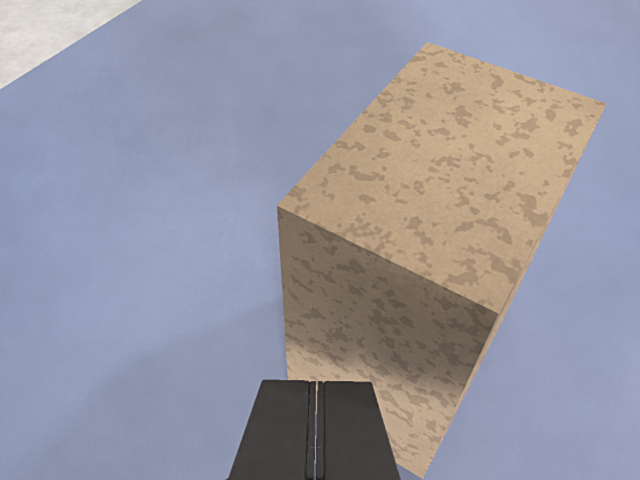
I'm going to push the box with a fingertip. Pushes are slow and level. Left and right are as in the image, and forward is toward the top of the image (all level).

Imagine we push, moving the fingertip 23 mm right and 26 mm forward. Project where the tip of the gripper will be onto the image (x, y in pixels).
(425, 303)

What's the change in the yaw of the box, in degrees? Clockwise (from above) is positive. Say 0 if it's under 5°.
-18

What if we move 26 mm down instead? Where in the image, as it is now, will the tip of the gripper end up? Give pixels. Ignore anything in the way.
(315, 464)

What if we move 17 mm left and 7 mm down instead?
(230, 432)

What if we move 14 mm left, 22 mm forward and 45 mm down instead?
(262, 407)
